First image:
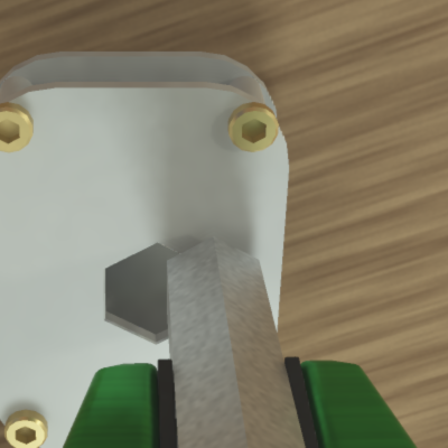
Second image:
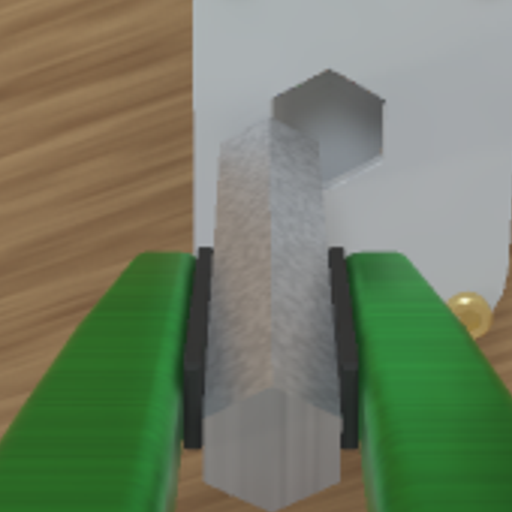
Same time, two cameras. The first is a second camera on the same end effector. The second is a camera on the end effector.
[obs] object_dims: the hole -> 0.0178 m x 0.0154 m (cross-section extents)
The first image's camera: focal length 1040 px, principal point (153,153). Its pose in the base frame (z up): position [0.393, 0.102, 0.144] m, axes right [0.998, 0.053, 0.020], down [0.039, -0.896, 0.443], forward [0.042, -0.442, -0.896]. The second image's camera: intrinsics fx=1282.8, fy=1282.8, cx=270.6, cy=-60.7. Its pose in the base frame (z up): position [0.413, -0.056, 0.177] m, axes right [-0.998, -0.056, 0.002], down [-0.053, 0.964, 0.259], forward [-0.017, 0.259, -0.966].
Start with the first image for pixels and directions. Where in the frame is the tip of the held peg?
(212,284)
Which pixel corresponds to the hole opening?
(156,294)
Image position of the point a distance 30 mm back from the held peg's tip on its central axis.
(230,404)
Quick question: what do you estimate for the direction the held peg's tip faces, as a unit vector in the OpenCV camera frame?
[-0.02, -0.36, 0.93]
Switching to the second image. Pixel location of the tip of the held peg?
(269,167)
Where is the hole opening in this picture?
(327,130)
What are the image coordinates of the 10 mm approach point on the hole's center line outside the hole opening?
(331,161)
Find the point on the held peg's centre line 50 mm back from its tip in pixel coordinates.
(271,426)
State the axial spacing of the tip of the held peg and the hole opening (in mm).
3.2 mm
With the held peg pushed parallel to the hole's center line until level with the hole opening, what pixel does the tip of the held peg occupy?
(269,156)
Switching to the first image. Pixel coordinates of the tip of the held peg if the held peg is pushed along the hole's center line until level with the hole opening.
(211,271)
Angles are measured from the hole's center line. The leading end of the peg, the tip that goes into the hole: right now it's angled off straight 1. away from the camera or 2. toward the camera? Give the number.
1
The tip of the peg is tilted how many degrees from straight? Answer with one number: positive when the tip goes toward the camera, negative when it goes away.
-5°
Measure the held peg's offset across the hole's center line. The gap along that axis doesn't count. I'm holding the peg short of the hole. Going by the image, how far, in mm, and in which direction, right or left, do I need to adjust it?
8.3 mm, left
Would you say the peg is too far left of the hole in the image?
No
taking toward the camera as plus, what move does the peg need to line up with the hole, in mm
-3.2 mm
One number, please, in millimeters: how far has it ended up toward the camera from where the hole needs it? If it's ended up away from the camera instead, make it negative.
+3.2 mm
